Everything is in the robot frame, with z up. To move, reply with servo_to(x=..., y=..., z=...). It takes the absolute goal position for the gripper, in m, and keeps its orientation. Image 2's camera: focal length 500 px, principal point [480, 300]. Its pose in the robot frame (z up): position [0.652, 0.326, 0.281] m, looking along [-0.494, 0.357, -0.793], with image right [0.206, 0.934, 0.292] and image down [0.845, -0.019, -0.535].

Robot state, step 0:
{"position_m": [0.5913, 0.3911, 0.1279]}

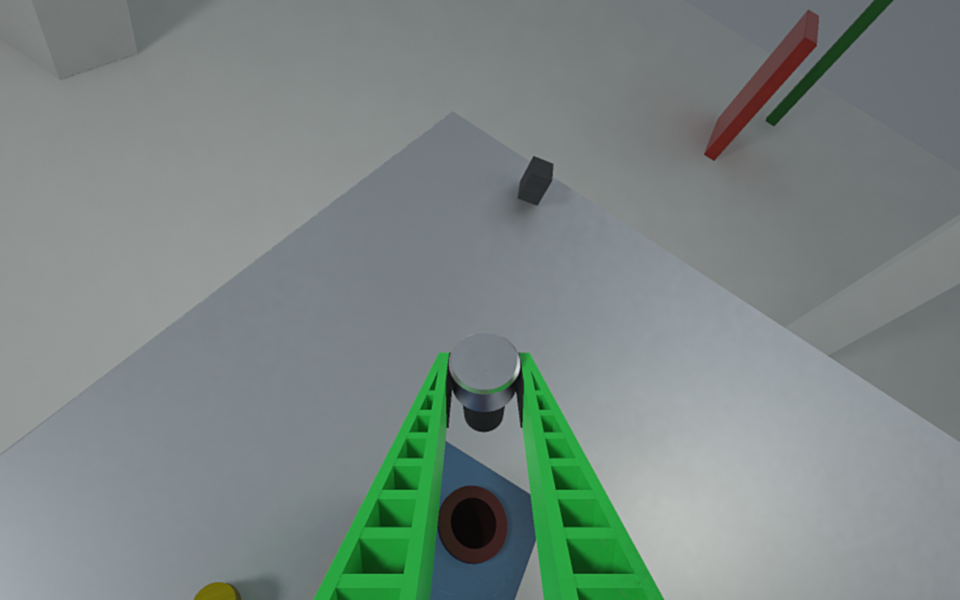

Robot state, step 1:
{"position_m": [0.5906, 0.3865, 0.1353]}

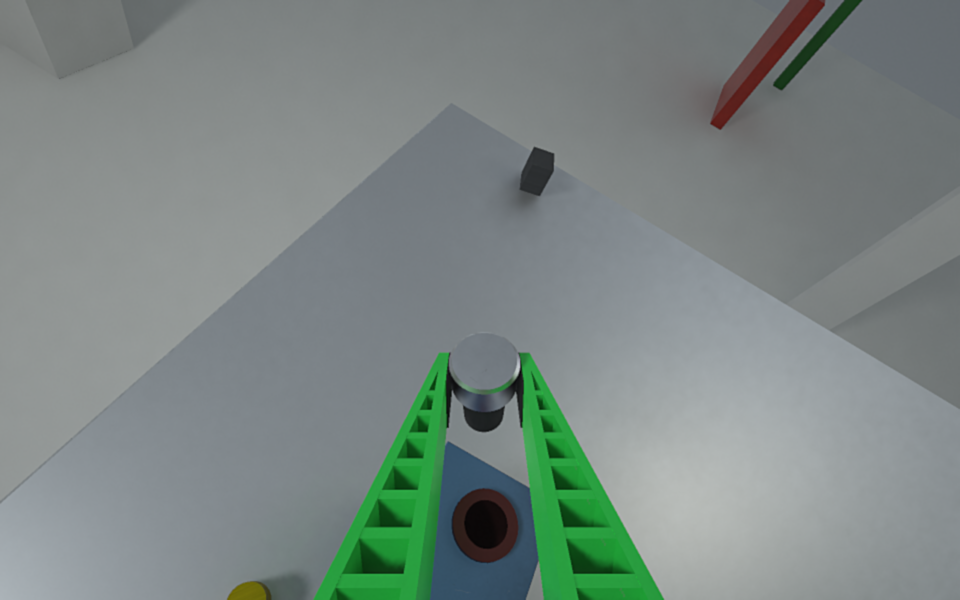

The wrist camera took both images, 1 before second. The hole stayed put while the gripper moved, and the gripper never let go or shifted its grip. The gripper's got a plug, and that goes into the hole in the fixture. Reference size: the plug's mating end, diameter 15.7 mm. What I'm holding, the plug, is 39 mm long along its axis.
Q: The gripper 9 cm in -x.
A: servo_to(x=0.5006, y=0.3865, z=0.1353)
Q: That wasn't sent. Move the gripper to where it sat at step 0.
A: servo_to(x=0.5913, y=0.3911, z=0.1279)
